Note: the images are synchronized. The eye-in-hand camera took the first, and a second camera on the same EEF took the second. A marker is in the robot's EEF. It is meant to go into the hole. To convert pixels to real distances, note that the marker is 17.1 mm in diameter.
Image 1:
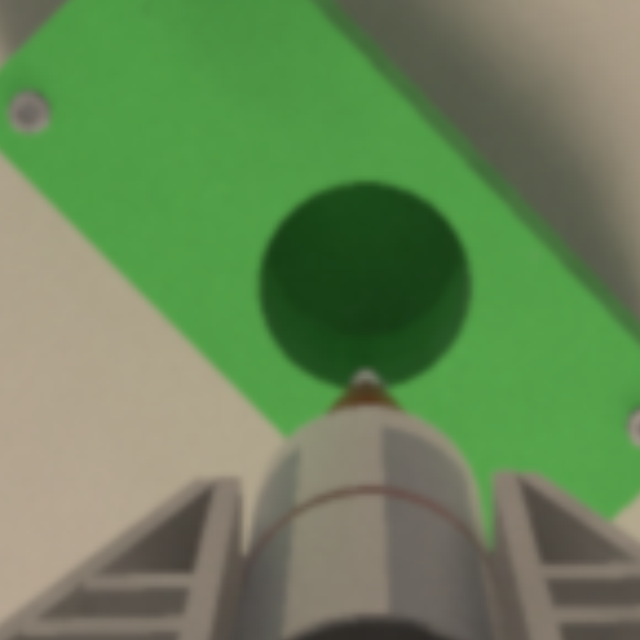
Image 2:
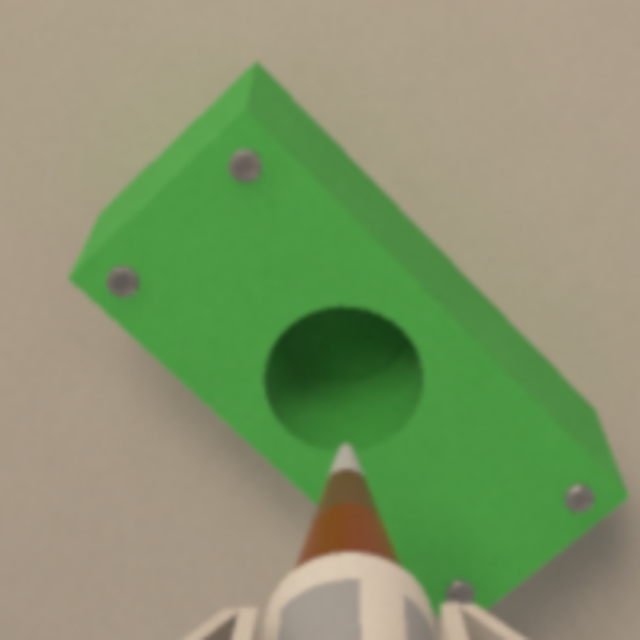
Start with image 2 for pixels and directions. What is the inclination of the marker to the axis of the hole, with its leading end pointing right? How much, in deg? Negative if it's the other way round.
0

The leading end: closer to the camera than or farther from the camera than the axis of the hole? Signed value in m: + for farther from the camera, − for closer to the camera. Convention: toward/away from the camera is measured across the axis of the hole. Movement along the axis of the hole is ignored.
-0.0028

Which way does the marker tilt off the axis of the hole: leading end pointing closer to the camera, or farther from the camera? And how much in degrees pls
0°
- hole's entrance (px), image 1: [365, 287]
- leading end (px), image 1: [365, 379]
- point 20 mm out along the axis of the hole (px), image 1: [366, 330]
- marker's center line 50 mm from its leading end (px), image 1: [368, 564]
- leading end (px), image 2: [345, 450]
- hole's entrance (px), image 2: [343, 380]
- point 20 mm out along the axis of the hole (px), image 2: [344, 441]
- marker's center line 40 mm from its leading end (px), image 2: [349, 626]
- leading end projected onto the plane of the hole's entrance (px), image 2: [344, 363]
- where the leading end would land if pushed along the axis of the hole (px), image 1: [364, 312]
